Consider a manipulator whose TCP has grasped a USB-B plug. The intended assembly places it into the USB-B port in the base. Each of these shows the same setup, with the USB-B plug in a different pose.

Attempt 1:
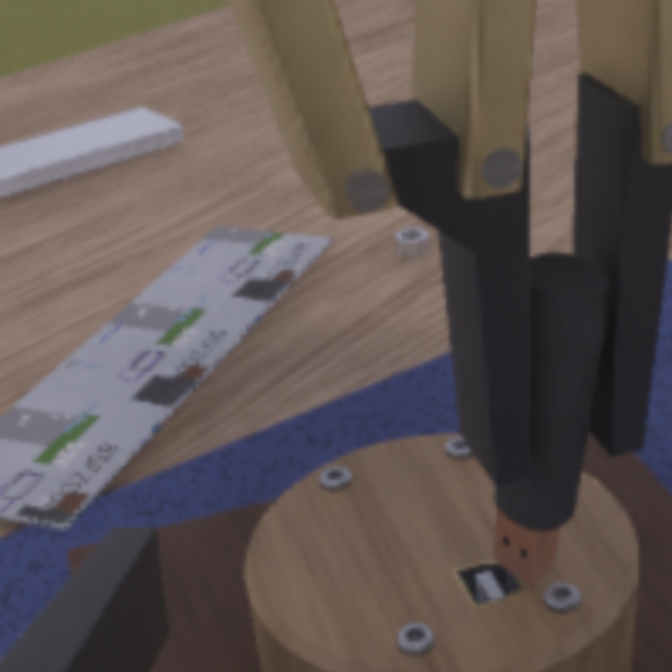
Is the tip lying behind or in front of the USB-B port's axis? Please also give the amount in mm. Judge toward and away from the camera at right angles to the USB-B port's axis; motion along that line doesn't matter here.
behind, 1.1 mm
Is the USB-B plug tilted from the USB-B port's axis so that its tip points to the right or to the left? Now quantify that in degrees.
left, 5 deg
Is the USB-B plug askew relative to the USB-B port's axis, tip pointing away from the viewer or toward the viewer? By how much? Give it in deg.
away, 6 deg

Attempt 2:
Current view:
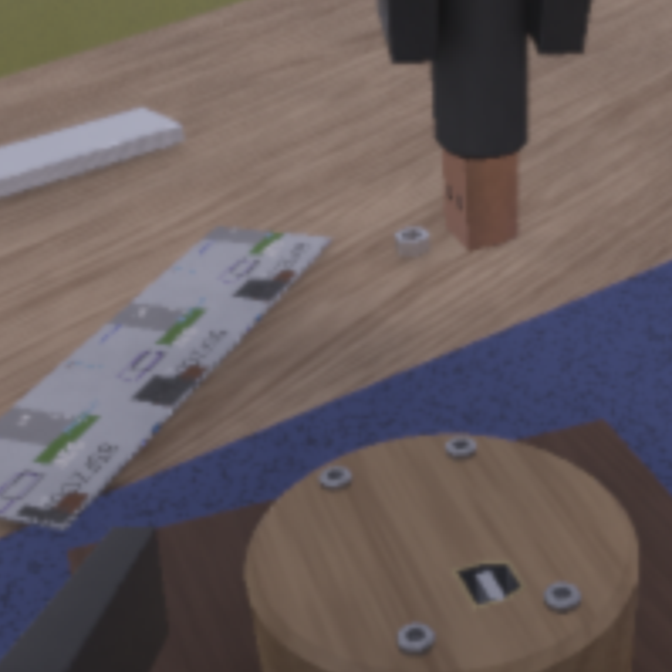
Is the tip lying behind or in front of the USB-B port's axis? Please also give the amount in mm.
0.0 mm
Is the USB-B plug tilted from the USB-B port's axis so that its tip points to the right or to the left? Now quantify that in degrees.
0 deg
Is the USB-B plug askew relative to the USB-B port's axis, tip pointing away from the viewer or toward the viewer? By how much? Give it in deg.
0 deg

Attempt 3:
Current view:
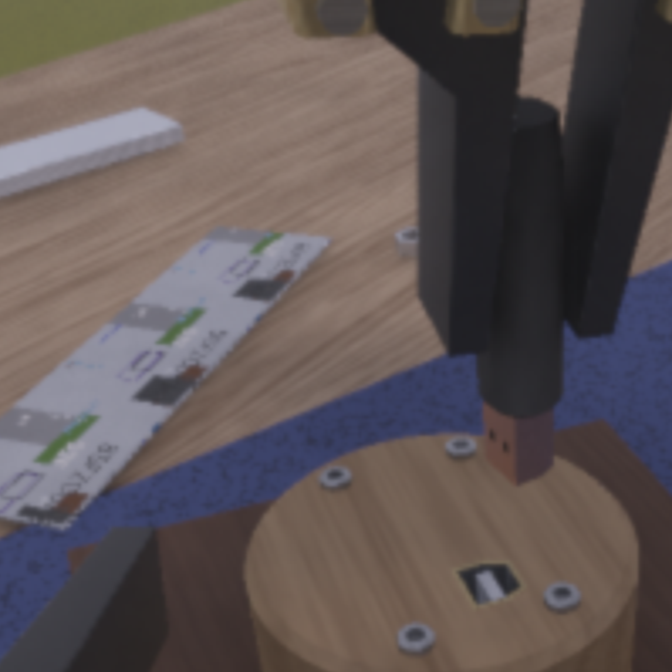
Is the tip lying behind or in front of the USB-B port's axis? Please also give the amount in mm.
in front, 0.6 mm
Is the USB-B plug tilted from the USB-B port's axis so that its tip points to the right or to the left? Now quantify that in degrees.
right, 1 deg
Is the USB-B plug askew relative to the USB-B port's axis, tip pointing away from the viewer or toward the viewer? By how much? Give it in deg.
0 deg

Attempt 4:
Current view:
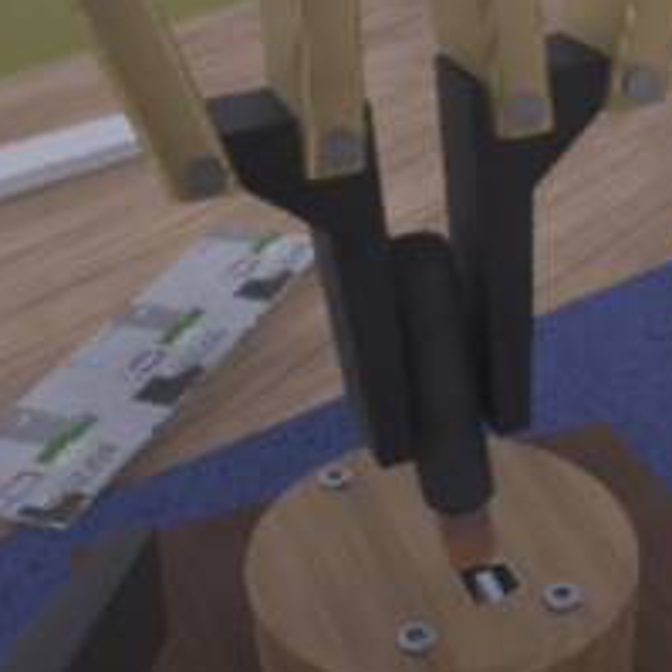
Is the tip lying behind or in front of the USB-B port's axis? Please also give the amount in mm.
behind, 1.6 mm
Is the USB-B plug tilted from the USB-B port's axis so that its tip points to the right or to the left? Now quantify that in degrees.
right, 7 deg
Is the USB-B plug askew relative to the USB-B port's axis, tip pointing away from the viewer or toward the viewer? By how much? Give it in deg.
away, 2 deg

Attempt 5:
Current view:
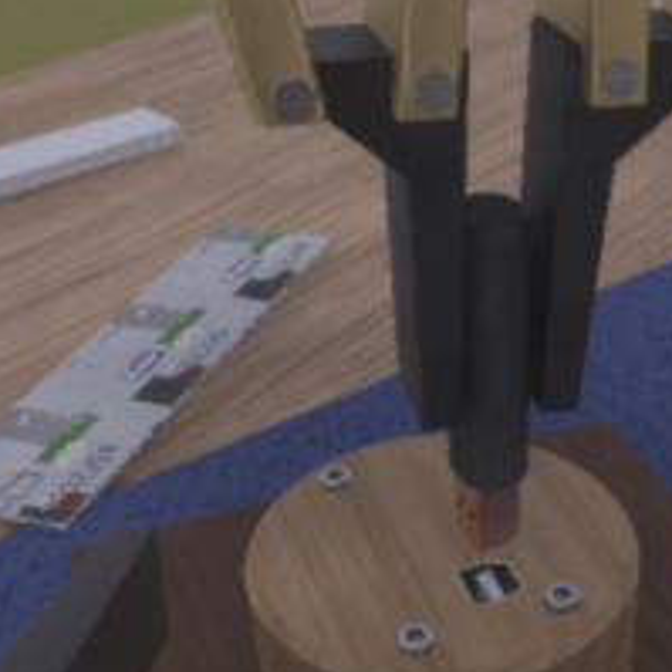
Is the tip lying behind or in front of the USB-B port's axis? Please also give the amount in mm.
behind, 0.1 mm
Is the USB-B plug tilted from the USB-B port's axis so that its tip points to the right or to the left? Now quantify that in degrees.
left, 1 deg
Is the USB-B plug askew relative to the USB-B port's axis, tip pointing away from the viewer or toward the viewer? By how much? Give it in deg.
0 deg

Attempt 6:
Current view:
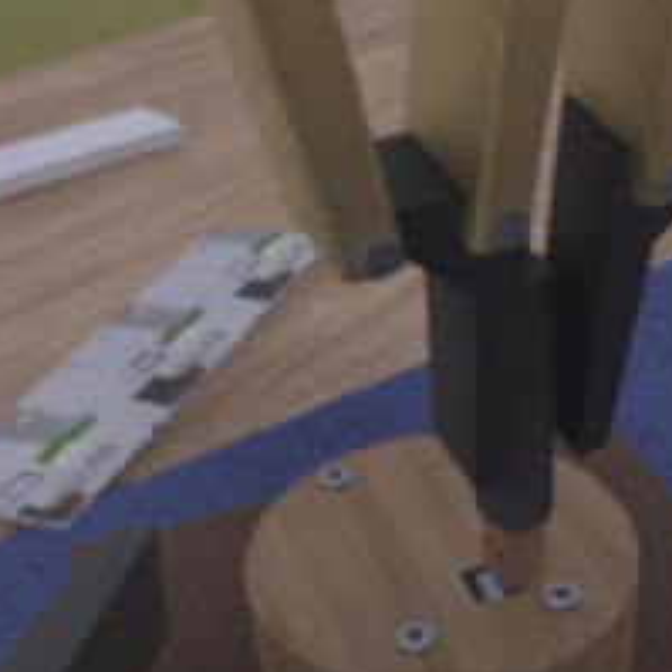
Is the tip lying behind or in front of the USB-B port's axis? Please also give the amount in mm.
behind, 1.5 mm
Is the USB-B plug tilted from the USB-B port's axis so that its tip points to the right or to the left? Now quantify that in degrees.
0 deg
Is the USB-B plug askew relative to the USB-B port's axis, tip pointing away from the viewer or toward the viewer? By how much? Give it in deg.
0 deg

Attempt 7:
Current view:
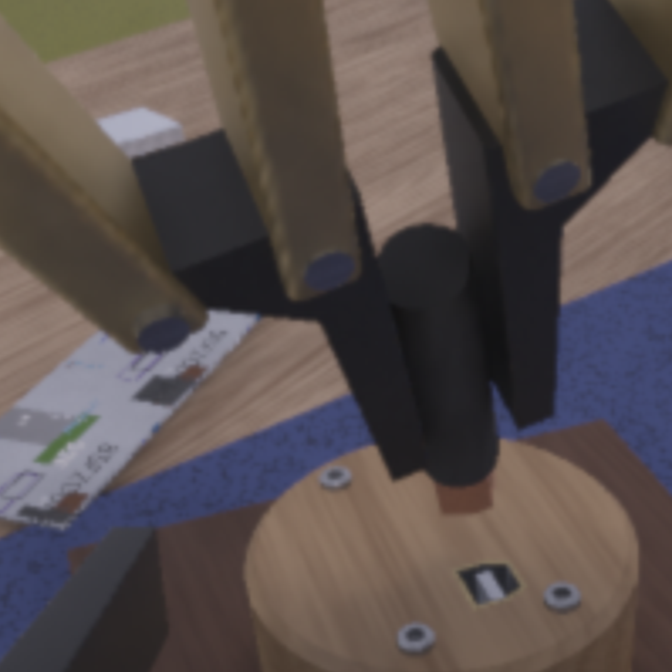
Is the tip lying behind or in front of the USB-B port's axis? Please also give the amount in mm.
in front, 2.7 mm
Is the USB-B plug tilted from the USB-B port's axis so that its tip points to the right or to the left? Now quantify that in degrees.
right, 4 deg
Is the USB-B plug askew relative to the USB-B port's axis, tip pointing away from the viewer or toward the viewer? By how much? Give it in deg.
away, 26 deg

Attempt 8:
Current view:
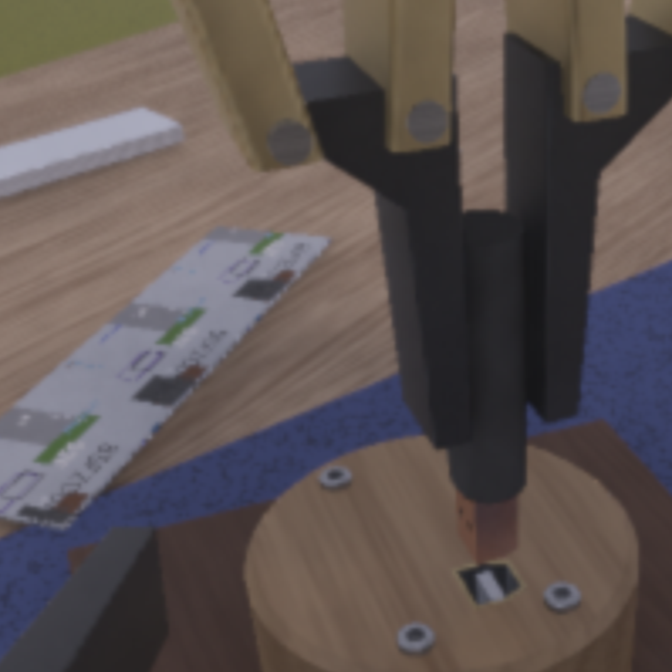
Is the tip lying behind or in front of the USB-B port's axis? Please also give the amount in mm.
0.0 mm
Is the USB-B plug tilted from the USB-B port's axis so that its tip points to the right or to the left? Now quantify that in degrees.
0 deg
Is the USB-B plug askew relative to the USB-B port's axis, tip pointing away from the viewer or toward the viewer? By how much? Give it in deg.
0 deg
